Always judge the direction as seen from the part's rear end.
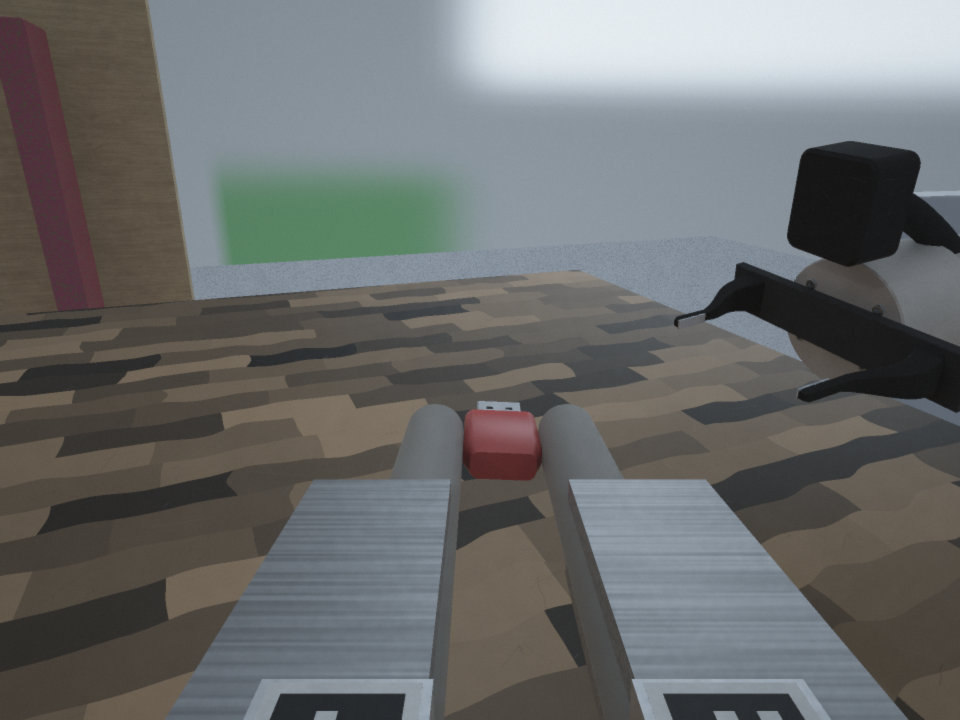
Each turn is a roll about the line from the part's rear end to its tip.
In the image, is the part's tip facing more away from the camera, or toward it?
away

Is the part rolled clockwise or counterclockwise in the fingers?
clockwise
